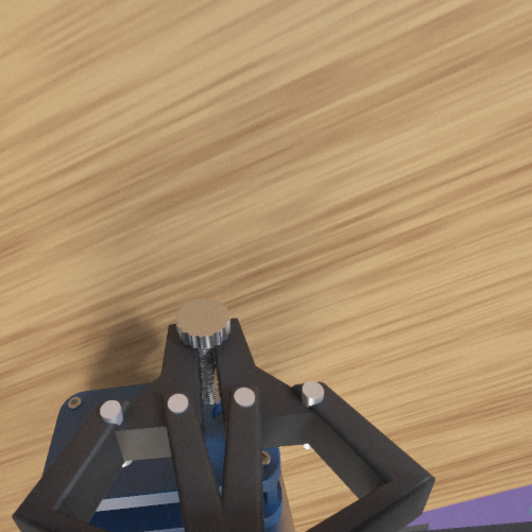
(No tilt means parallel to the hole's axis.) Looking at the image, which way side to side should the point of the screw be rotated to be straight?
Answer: Right
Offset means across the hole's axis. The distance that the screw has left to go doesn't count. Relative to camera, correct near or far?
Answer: Far
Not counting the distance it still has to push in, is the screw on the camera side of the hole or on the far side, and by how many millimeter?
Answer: On the camera side, 1 mm.
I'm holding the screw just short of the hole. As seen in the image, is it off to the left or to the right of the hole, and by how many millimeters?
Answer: To the left, 3 mm
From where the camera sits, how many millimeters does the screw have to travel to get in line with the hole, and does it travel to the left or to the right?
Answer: 3 mm, to the right
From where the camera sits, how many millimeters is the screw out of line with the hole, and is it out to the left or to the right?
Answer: 3 mm, to the left
